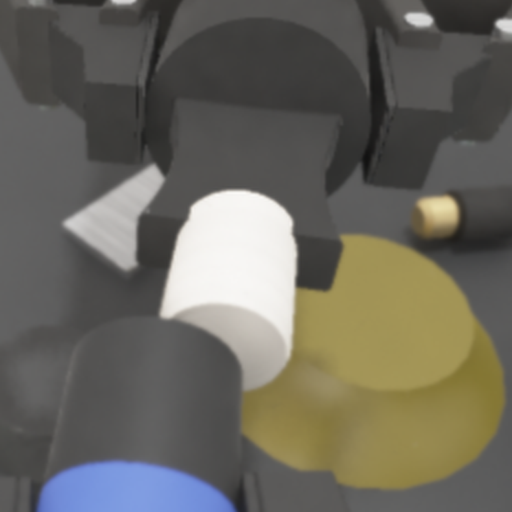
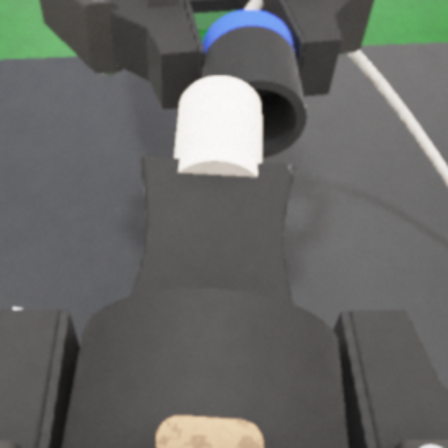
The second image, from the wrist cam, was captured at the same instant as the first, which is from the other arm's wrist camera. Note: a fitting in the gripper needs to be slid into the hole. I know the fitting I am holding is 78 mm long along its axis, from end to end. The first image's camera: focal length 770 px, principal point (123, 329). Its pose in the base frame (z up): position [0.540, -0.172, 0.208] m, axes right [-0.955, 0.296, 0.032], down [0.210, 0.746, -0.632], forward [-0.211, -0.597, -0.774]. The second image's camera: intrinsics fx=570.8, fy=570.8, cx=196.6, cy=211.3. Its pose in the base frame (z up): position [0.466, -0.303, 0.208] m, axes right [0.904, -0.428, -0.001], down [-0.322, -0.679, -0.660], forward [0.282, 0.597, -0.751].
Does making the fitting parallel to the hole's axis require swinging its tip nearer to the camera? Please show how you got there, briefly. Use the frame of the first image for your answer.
Tip at (221, 349)
50 mm back along its center line: (252, 133)
If it were straight, that would be at (236, 113)
The difference has a component of 18.6 px further from the camera
At about 5.28 px/mm, that's 18.6 / 5.28 = 3.5 mm
Its back end leans asin(3.5 / 50) = 4° that way, so its tip points nearer to the camera
Answer: no
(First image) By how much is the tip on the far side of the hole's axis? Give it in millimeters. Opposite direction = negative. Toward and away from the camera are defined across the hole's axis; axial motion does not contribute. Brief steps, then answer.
The first image: tip at (221, 349), hole at (156, 373)
The second image: tip at (220, 106), hole at (254, 122)
Let g be the gap along the axis, d the offset away from the first image's camera, and s the offset to the right in the first image
s ≈ 7.6 mm
In the first image it looks 3.9 mm out along the axis: 0.79 g - 0.61 d + 0.03 s = 3.9
In the second image it looks -4.1 mm out along the axis: 0.66 g + 0.73 d - 0.15 s = -4.1
Solving: g = 0.9 mm, d = -4.9 mm
Answer: -4.9
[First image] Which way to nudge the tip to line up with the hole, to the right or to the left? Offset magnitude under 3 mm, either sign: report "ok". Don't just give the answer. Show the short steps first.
Tip at (221, 349), hole at (156, 373)
Gap along the axis ≈ 0.9 mm
Pushed straight in, it lands at (221, 355)
Its miss has a component of 62.7 px to the right
Scale that way ≈ 8.21 px/mm
Offset = 62.7 / 8.21 = 7.6 mm
Answer: left
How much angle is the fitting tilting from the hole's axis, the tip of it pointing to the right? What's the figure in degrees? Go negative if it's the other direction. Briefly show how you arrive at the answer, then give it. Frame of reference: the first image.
Tip at (221, 349)
50 mm back along its center line: (252, 133)
If it were straight, that would be at (236, 113)
The difference has a component of 19.3 px to the right
At about 6.16 px/mm, that's 19.3 / 6.16 = 3.1 mm
Its back end leans asin(3.1 / 50) = 4° that way, so its tip points to the left
Answer: -4
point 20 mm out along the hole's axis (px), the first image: (170, 262)
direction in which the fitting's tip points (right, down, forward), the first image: [-0.19, 0.70, -0.69]
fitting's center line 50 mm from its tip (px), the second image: (209, 339)
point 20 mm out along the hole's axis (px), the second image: (263, 194)
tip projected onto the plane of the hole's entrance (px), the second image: (220, 103)
